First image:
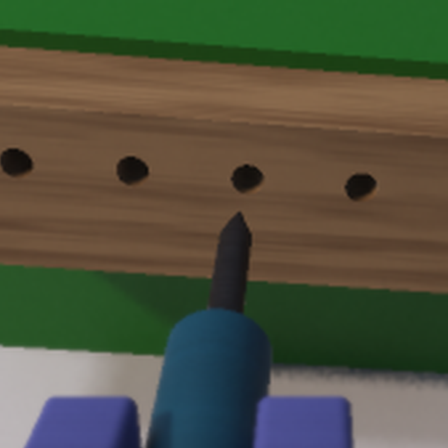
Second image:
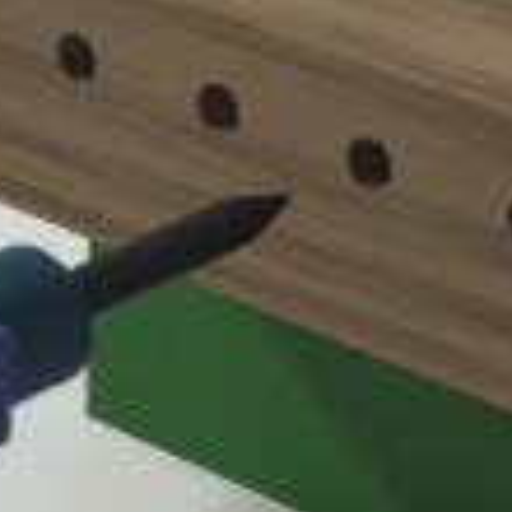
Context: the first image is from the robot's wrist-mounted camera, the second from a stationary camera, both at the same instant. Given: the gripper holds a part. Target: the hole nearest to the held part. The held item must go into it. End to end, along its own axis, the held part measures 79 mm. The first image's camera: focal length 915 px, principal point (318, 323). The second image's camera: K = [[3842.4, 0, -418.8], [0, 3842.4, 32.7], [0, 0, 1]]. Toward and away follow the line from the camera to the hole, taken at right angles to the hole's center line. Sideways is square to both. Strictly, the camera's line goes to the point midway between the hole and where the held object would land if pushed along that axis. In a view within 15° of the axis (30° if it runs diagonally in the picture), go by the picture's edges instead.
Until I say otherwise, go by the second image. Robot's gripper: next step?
It's lined up and straight, so slide it straight in.
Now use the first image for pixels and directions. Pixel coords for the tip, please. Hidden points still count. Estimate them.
(239, 213)
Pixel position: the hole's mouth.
(247, 179)
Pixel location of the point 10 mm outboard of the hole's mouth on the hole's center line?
(242, 215)
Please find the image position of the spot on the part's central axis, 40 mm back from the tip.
(209, 422)
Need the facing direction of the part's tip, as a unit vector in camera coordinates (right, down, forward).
[0.00, -0.59, 0.80]
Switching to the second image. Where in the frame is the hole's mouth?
(369, 163)
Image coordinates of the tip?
(289, 197)
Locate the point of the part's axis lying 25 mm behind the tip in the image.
(74, 296)
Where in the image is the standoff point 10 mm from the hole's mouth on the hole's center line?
(289, 201)
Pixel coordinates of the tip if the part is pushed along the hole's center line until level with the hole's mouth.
(364, 162)
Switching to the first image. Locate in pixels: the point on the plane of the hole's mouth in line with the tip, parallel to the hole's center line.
(244, 179)
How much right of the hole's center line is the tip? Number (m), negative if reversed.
-0.0005
